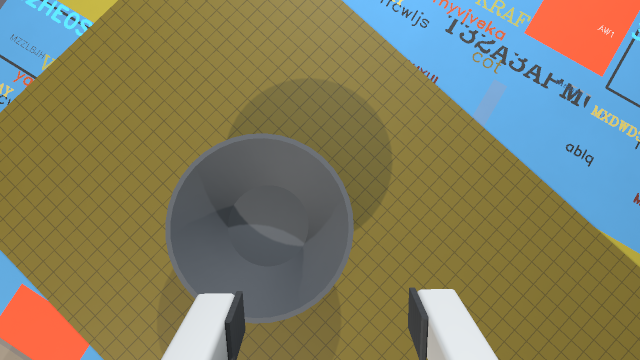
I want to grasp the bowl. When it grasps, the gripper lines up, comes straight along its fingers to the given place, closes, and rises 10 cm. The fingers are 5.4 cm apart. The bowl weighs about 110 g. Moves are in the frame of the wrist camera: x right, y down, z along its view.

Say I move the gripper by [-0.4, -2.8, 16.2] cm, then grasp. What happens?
It swings in the fingers, since they grip too far from its center of mass.

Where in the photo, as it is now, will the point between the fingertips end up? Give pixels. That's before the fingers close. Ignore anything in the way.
[317, 199]

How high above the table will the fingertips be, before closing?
3.2 cm
